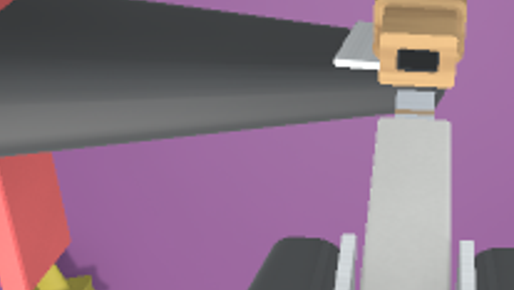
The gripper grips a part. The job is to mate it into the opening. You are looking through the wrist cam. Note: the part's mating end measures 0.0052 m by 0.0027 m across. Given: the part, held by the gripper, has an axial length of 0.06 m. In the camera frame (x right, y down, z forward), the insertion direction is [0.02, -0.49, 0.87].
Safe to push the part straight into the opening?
Yes. It's lined up and straight, so slide it straight in.
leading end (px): [415, 99]
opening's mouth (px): [417, 60]
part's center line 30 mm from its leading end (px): [408, 237]
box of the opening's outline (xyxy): [398, 50, 437, 71]
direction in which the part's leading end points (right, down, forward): [0.02, -0.49, 0.87]
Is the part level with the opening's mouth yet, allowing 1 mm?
no
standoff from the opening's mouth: 11 mm
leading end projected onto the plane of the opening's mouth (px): [417, 60]
